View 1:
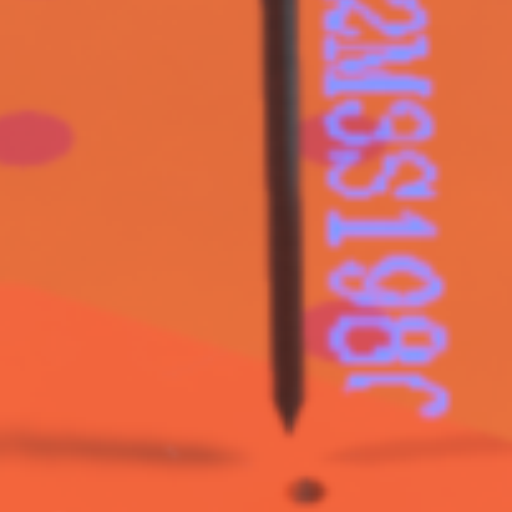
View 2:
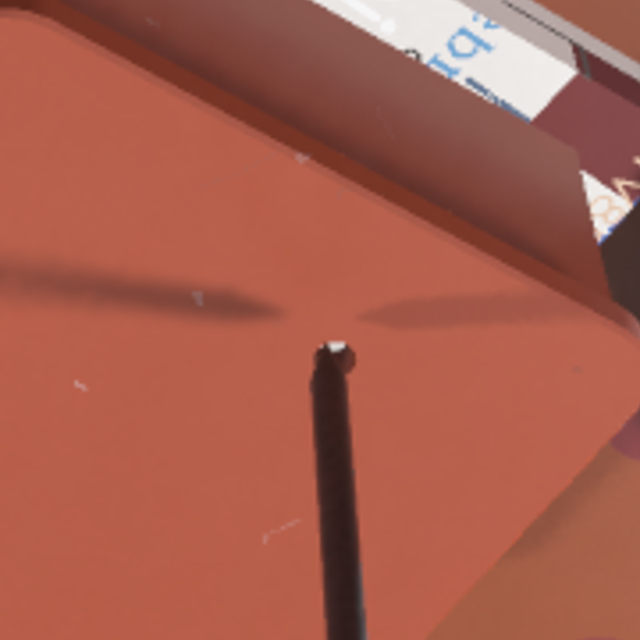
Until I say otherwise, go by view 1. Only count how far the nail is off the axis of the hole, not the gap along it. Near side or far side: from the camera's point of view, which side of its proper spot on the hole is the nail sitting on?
Far side
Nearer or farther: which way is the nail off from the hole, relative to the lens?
Farther
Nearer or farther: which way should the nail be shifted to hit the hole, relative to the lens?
Nearer
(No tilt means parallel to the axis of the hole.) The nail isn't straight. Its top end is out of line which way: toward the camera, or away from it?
toward
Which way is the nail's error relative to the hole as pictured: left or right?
Left
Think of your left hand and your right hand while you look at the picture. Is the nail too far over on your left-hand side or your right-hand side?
It's too far over on the left-hand side.
